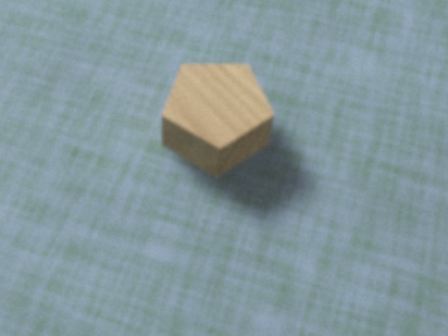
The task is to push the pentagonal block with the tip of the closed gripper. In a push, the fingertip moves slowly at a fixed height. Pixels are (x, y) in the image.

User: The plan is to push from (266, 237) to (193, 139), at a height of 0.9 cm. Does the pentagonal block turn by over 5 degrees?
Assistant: Yes
